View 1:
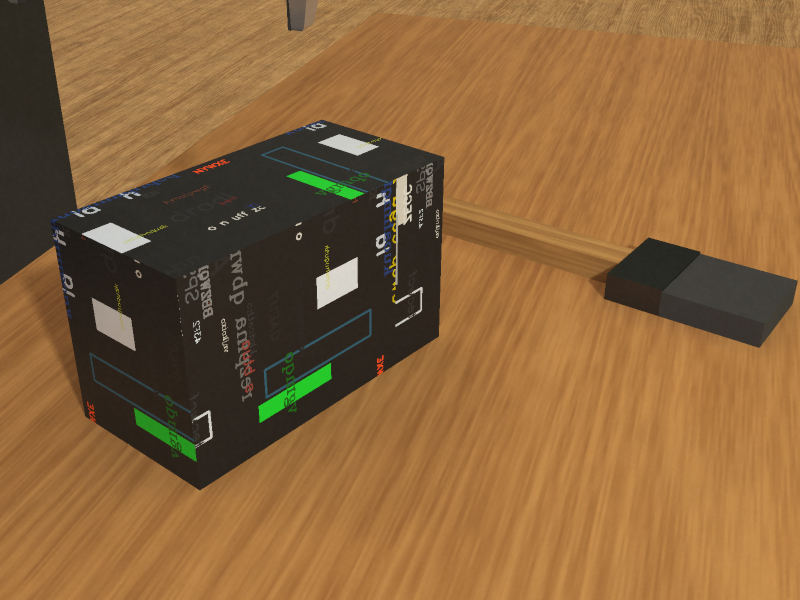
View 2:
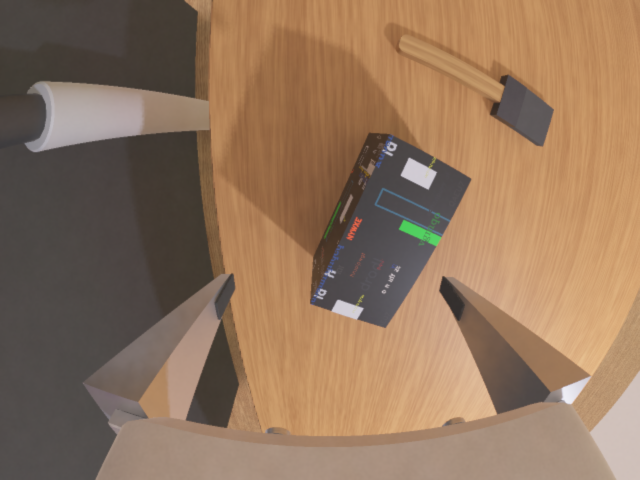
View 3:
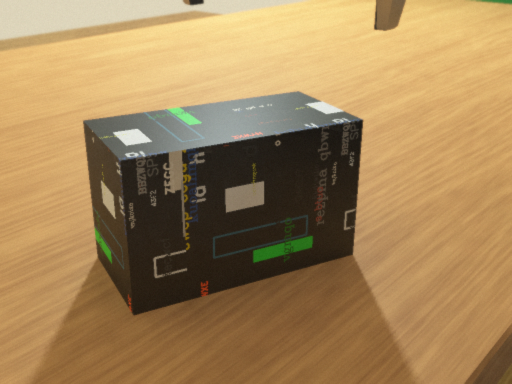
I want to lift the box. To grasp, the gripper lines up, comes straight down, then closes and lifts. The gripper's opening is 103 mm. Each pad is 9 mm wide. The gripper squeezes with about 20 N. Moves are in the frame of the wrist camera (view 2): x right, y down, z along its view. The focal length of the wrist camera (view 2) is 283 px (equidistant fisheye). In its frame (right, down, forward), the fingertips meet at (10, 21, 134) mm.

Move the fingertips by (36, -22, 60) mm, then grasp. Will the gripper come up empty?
No

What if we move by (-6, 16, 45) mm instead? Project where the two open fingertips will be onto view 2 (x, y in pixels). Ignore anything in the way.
(246, 295) and (403, 297)
